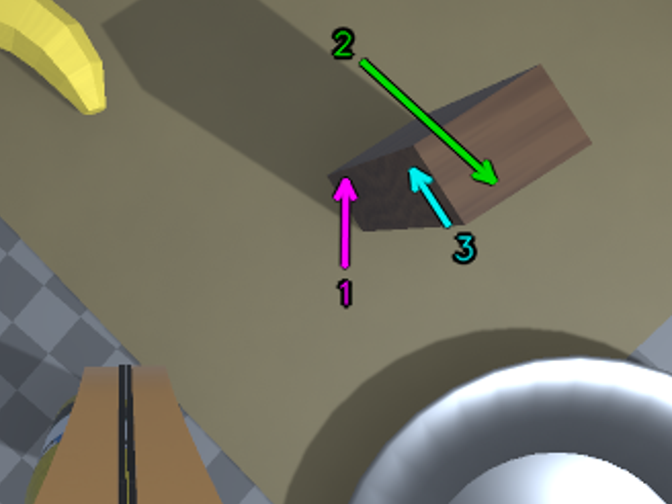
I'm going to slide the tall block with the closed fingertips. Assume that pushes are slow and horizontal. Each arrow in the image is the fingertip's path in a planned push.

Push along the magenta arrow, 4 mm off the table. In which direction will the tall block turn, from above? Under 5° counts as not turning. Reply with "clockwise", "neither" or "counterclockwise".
clockwise
